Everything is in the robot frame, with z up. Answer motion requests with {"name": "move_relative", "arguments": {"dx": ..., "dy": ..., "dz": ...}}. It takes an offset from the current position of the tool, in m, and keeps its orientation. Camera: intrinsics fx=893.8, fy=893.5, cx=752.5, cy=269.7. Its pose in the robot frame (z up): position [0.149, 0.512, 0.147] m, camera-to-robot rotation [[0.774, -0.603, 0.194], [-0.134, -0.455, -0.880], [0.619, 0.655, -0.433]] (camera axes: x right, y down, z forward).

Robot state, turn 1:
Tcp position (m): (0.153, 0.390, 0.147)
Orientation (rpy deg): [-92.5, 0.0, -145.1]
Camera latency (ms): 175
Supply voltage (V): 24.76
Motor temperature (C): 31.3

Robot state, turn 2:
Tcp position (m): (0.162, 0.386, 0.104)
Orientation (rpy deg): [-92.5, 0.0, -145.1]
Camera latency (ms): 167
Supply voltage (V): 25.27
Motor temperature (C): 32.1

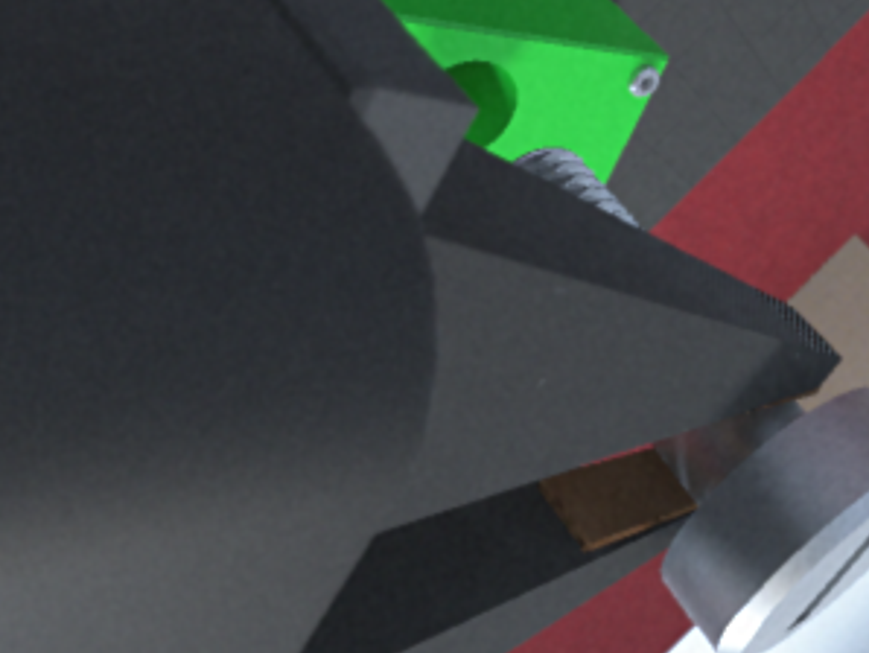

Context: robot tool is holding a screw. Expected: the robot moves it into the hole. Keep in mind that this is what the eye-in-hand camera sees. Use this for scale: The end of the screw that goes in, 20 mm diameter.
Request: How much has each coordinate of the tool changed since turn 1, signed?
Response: (0.009, -0.004, -0.043)
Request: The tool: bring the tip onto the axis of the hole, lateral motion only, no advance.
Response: {"name": "move_relative", "arguments": {"dx": 0.000, "dy": 0.000, "dz": 0.000}}
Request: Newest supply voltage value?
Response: 25.27 V
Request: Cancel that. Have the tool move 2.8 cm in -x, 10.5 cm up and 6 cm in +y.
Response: {"name": "move_relative", "arguments": {"dx": -0.028, "dy": 0.060, "dz": 0.105}}
